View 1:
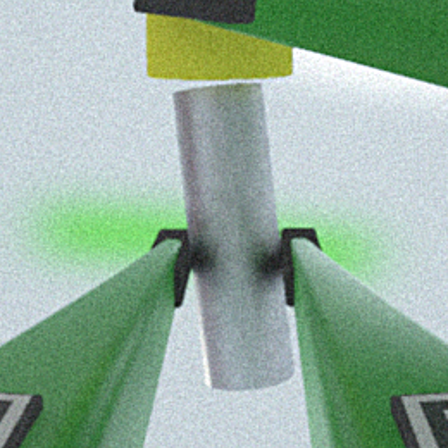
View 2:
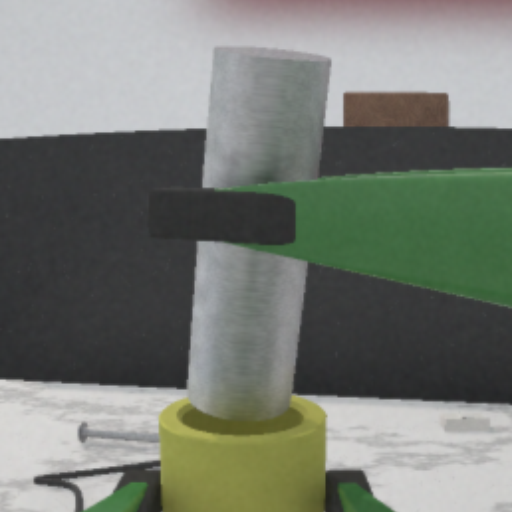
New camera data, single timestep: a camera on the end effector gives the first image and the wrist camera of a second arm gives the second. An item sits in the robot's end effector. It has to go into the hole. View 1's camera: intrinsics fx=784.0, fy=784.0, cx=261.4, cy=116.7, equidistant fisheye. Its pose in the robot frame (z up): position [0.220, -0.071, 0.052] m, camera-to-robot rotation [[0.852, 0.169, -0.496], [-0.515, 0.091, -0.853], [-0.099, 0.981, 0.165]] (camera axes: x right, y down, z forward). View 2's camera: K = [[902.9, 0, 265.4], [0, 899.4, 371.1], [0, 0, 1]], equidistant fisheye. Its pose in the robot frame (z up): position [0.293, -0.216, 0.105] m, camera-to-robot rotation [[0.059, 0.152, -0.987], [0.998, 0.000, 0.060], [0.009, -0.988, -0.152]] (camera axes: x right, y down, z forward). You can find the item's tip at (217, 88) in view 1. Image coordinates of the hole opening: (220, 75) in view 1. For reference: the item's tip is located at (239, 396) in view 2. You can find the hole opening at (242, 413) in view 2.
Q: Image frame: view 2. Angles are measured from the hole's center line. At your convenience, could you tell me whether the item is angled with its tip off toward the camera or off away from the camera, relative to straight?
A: Away

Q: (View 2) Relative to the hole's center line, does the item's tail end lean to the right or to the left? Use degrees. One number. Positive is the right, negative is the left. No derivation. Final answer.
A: 5

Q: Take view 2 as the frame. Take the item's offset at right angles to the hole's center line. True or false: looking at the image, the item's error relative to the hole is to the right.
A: False

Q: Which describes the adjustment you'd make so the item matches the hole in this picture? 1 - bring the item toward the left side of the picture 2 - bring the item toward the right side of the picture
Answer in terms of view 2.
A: 2

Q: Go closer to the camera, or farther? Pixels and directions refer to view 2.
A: Closer.

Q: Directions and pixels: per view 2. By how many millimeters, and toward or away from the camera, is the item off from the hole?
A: 1.2 mm away from the camera.

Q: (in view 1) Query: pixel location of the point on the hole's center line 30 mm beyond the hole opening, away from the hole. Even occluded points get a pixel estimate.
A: (222, 212)

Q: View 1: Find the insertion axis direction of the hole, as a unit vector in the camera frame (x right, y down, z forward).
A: [-0.01, -0.99, -0.12]

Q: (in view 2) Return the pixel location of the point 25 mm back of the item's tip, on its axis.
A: (251, 270)

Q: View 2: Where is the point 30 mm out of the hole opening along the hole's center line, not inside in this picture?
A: (241, 254)

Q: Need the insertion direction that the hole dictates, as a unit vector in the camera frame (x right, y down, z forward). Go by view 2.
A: [0.00, 0.96, 0.27]

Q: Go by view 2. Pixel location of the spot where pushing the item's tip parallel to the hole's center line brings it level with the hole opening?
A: (239, 411)

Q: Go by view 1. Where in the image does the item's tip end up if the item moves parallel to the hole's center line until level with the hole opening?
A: (217, 75)
